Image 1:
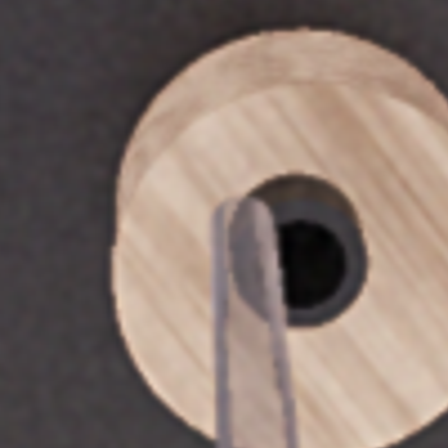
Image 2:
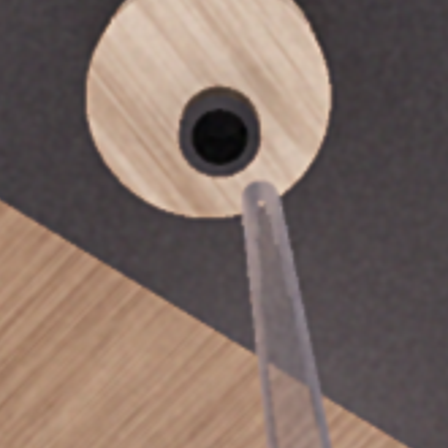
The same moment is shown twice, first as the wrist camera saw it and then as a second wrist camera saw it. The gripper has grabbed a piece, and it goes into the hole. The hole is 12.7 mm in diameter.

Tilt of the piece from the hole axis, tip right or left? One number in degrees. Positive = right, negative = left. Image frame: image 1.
1
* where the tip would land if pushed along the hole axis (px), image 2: (258, 181)
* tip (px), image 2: (260, 198)
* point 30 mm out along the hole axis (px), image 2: (219, 168)
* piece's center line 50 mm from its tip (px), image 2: (271, 267)
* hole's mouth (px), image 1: (300, 265)
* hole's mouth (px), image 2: (219, 137)
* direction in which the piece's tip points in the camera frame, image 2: [-0.03, -0.29, 0.96]
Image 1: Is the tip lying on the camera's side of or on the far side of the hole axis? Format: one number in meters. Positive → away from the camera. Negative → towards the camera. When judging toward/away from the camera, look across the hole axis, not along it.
-0.0114
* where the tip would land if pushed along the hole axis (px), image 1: (236, 192)
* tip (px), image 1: (241, 227)
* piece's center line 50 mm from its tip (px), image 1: (251, 364)
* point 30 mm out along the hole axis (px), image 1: (315, 340)
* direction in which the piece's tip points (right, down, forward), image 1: [0.00, -0.38, 0.93]
